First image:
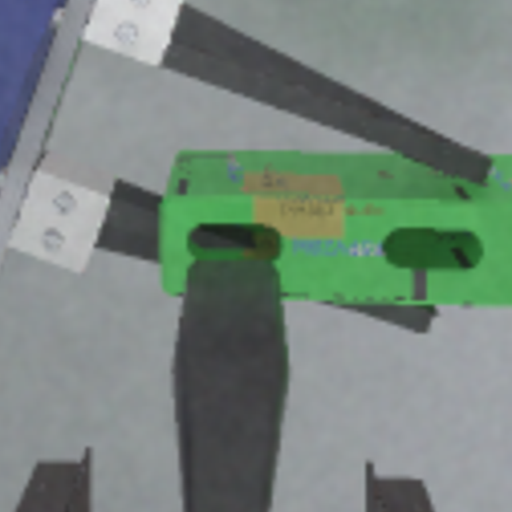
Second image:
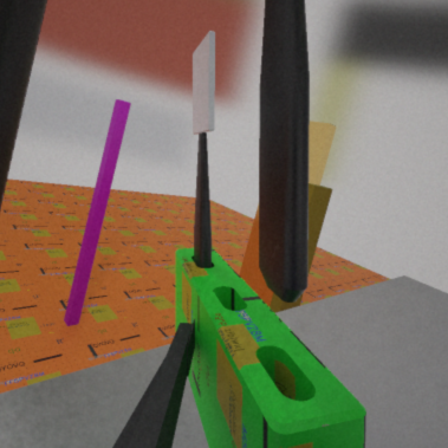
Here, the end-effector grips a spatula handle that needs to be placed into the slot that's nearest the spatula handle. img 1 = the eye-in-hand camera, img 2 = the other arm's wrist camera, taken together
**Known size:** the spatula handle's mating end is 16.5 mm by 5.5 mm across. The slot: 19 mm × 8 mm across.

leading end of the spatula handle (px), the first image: [233, 268]
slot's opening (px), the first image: [234, 243]
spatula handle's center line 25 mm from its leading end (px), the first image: [232, 317]
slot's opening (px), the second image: [283, 369]
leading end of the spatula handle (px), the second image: [281, 292]
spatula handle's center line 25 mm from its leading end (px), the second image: [281, 182]
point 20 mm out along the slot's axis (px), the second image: [284, 283]
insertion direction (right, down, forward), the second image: [0.00, 1.00, 0.04]
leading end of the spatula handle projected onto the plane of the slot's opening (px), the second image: [280, 370]
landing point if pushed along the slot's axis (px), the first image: [234, 239]
